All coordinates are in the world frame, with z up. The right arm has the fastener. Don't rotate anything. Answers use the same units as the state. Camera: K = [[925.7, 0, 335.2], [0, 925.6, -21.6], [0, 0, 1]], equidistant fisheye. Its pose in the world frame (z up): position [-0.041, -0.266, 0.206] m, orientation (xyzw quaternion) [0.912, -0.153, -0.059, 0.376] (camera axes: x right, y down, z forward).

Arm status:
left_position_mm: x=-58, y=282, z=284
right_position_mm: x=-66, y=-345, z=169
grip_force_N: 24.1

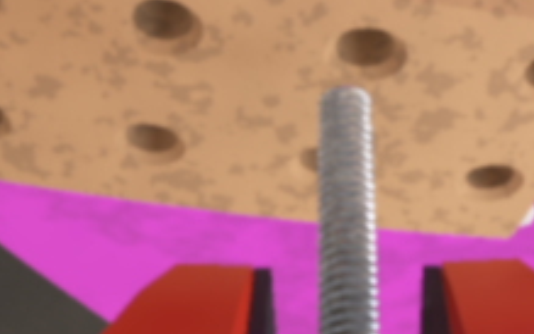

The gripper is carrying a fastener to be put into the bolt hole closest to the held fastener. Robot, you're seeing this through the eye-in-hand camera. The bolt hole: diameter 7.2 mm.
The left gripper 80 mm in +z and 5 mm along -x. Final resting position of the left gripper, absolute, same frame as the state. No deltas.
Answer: x=-63, y=282, z=364
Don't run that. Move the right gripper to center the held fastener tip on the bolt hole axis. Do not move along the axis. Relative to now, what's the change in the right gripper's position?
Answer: x=3, y=0, z=0
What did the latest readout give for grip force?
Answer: 24.1 N
